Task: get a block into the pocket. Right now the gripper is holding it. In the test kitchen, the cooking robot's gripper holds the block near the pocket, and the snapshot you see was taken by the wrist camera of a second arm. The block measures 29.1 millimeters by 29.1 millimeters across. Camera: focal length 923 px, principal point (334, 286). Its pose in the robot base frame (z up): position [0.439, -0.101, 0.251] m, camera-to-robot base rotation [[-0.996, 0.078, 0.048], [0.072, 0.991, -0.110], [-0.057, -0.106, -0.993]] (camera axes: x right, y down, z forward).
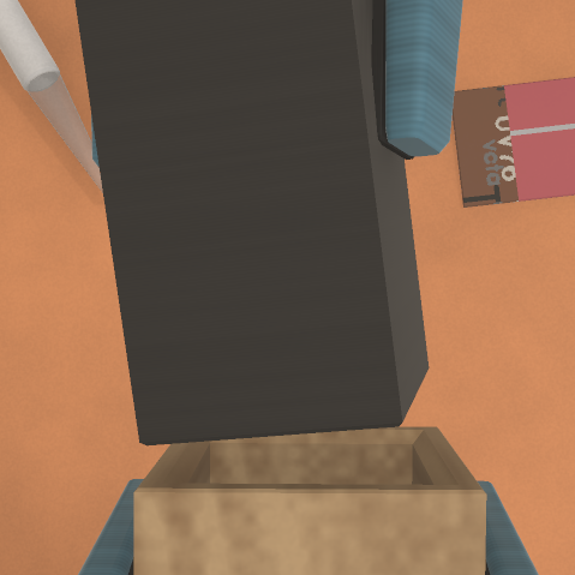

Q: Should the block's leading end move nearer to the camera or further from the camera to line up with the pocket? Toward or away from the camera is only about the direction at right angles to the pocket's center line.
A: further

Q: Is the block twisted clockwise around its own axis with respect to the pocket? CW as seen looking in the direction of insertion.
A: yes

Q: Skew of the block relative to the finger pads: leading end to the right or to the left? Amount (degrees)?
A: 3° right

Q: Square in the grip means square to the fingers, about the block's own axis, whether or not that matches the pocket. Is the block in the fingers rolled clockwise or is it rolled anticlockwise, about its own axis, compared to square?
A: anticlockwise

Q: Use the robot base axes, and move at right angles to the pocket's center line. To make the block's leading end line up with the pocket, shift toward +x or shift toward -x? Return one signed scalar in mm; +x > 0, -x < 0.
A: 0

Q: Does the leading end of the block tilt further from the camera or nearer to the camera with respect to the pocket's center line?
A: further

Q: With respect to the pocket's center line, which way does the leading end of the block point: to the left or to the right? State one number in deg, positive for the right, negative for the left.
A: 8

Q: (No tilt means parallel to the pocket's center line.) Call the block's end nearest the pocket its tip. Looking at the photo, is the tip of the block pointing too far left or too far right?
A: It's pointing too far right.

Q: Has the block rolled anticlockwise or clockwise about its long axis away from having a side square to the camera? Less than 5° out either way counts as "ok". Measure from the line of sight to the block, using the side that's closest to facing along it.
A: clockwise

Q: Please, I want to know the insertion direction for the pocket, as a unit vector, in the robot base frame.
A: [0.09, 0.99, -0.14]

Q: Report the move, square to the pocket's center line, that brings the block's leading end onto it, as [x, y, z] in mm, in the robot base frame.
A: [-0.2, -2.6, -18.7]
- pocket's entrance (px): (311, 452)
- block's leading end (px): (299, 406)
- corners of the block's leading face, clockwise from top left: (146, 445), (225, 390), (425, 373), (398, 426)
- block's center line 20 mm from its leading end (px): (277, 242)
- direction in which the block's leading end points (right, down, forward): [0.12, 0.99, 0.08]
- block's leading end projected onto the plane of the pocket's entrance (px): (298, 485)
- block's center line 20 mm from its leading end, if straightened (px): (301, 241)
